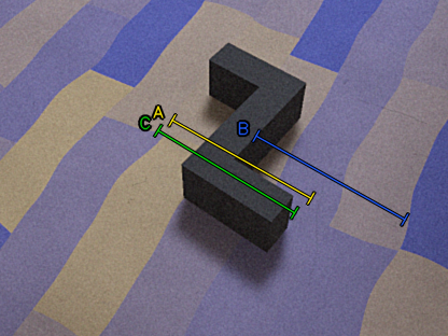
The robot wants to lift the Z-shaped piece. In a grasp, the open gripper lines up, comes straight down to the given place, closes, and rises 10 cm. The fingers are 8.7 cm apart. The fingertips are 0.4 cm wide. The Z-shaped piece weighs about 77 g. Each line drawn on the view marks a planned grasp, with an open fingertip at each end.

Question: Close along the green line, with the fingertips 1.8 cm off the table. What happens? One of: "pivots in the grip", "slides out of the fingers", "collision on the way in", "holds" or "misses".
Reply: holds
